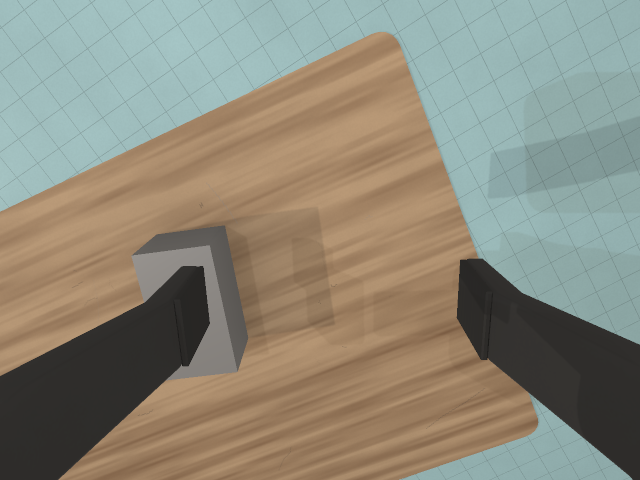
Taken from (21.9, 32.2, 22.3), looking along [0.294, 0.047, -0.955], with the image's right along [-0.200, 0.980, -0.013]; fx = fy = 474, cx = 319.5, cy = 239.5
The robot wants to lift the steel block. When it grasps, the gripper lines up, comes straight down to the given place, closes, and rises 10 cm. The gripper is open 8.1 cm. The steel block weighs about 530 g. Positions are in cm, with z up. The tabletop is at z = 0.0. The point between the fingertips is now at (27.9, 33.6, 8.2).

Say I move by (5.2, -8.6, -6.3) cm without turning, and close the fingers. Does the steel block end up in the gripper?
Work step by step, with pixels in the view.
Open fingertips: (46, 305) and (215, 301)
Their height above the table: 1.9 cm
Way in: a finger hits the steel block at (208, 292).
Answer: No.

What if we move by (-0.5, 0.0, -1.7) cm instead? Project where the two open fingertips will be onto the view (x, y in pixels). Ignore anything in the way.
(220, 262) and (449, 256)

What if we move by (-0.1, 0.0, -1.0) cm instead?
(214, 281) and (451, 275)
